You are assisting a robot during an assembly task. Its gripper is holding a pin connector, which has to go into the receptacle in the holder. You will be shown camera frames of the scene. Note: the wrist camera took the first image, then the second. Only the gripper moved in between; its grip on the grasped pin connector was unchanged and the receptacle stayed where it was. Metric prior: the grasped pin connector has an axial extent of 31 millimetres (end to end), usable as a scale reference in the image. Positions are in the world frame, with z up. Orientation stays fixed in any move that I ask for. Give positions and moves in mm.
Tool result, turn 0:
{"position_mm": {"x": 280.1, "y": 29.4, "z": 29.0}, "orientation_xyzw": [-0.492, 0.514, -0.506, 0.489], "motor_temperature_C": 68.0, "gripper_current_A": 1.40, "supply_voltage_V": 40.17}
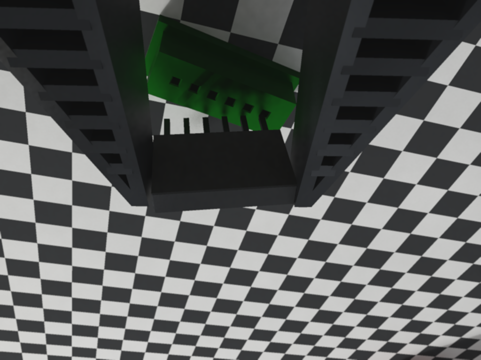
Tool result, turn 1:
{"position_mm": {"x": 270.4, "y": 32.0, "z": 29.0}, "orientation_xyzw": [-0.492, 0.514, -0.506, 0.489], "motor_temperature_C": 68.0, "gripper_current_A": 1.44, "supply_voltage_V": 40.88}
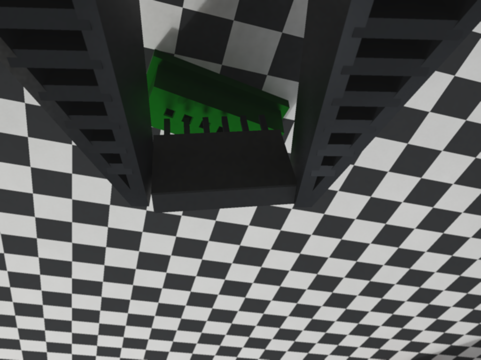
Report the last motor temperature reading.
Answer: 68.0 C
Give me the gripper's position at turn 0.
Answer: {"x": 280.1, "y": 29.4, "z": 29.0}
